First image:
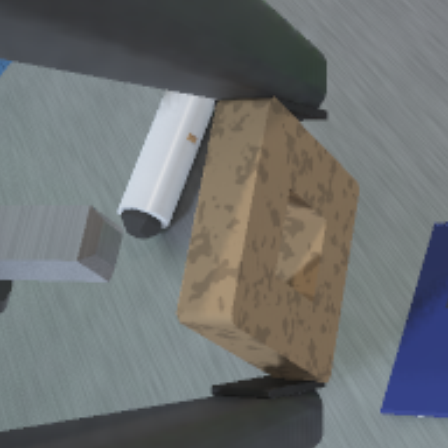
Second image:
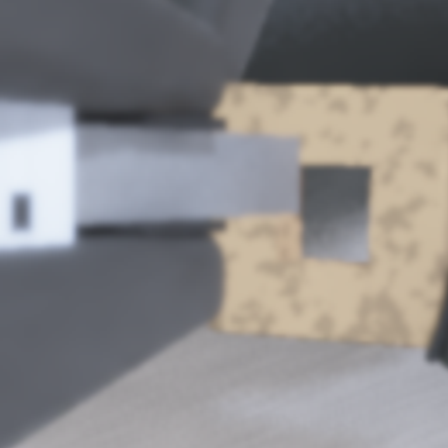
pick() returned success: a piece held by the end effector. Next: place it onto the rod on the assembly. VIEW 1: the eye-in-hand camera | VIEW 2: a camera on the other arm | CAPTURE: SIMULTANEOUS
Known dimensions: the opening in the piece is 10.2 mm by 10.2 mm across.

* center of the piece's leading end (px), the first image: (249, 246)
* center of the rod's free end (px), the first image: (109, 244)
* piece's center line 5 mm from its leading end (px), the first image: (287, 246)
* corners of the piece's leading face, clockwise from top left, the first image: (216, 95), (311, 185), (279, 382), (173, 320)
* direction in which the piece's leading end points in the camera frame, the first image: [-0.90, -0.02, 0.43]
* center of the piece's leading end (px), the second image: (322, 213)
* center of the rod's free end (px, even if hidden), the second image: (270, 175)
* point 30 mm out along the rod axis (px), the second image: (382, 175)
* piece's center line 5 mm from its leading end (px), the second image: (341, 212)
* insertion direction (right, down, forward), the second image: [-0.43, 0.01, -0.90]
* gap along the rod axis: 16.6 mm
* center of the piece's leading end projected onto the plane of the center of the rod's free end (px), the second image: (256, 217)
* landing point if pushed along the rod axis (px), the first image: (129, 244)
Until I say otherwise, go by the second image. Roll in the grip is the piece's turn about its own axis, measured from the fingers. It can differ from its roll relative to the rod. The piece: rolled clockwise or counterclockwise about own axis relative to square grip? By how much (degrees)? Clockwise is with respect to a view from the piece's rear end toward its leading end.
clockwise, 19.6°
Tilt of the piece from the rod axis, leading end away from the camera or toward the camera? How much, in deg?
0.0°
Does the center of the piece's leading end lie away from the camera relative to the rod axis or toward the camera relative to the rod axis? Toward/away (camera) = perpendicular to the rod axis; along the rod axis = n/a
away
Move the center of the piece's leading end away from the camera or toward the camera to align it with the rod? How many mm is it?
toward, 1.6 mm
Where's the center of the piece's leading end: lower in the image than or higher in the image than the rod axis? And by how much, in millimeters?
lower, 3.9 mm
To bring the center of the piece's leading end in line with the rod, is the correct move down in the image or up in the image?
up
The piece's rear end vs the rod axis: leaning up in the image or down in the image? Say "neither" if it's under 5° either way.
neither
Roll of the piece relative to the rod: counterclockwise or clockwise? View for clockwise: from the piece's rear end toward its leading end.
counterclockwise
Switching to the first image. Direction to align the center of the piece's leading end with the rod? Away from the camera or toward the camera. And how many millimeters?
toward, 4.2 mm
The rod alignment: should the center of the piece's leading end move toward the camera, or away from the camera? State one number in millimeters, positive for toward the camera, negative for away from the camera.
4.2
